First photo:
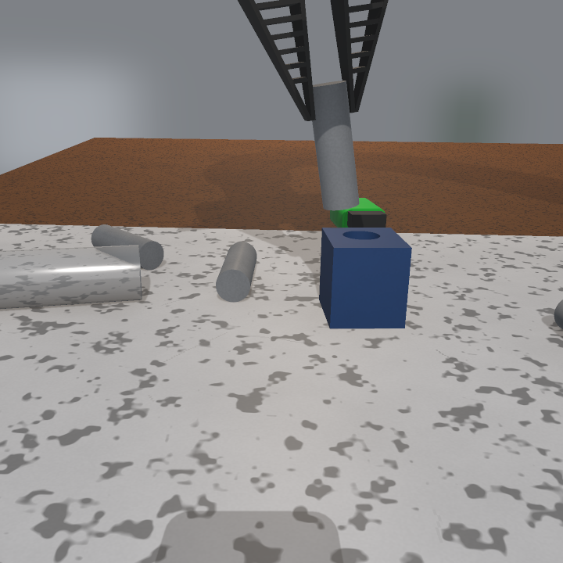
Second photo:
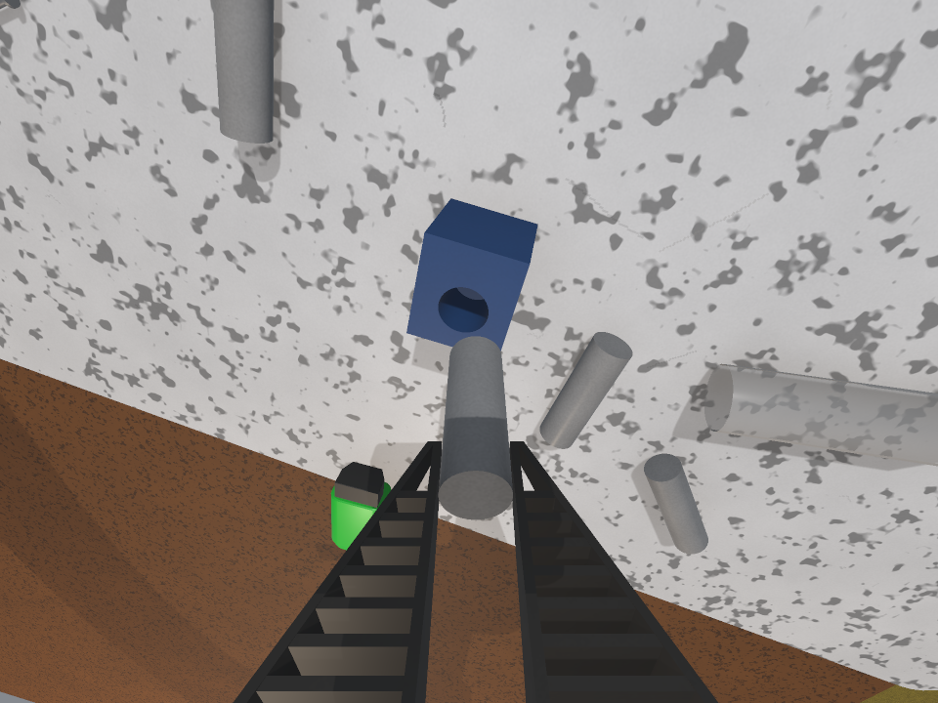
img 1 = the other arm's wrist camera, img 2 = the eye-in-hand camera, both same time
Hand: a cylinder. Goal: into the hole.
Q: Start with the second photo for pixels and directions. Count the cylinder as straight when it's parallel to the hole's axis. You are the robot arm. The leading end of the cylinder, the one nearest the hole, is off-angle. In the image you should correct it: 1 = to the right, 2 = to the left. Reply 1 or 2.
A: 1
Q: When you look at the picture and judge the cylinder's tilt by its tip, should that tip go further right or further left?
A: The tip should go further right.
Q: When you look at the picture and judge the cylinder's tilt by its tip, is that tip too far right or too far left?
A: The tip is too far left.
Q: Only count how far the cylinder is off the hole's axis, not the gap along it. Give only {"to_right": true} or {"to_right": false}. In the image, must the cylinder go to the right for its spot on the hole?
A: {"to_right": false}
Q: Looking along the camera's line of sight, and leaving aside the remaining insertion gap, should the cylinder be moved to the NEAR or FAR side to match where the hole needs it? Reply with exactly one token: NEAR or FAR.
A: NEAR
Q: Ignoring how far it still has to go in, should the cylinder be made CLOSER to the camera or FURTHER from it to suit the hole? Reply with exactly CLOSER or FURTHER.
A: CLOSER
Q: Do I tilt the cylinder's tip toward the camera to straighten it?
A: Yes.
